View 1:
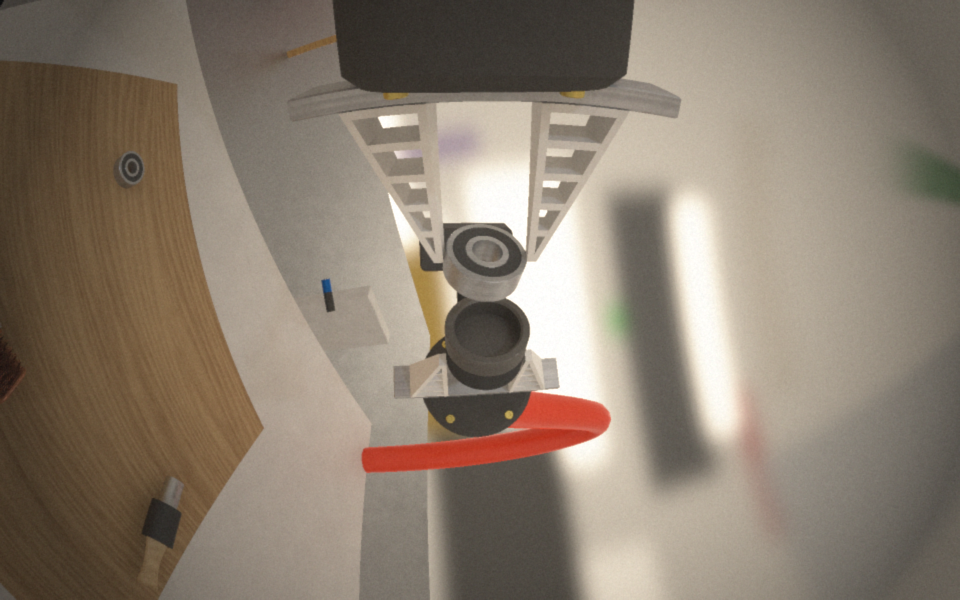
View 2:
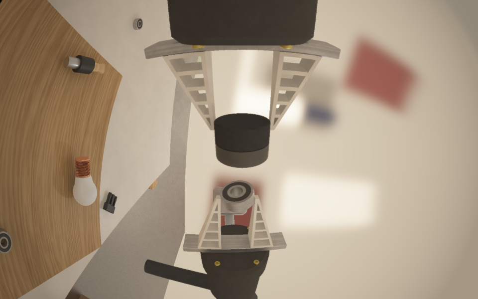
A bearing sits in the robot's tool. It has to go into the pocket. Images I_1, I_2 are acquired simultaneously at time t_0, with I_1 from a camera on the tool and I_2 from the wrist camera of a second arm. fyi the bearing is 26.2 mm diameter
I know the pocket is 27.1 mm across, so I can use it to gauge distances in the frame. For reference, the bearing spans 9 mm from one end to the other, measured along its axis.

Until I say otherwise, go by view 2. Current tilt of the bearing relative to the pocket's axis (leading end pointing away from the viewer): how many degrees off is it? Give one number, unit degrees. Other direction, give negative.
-2.3
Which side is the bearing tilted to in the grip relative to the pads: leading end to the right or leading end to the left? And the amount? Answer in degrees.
Left, 12.1°
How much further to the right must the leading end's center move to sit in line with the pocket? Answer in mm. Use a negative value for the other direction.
4.3
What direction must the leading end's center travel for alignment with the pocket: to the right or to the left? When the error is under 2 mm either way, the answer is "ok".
Right
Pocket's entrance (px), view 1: (487, 325)
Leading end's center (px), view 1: (481, 270)
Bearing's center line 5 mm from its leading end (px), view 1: (484, 260)
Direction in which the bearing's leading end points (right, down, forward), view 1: [-0.21, 0.59, 0.78]
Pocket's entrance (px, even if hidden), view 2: (242, 154)
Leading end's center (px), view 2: (236, 191)
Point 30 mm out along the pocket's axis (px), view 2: (242, 189)
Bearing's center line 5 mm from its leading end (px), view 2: (237, 195)
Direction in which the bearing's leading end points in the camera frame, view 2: [-0.13, -0.86, -0.49]
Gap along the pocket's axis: 31.1 mm
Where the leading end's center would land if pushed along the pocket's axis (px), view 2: (235, 154)
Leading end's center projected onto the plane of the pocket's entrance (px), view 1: (477, 325)
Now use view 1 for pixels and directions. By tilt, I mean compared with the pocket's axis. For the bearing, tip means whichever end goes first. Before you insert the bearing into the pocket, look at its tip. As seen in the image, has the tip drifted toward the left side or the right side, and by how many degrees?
The left side, 8.1 degrees
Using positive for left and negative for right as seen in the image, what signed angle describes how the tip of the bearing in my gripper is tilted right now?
8.1°
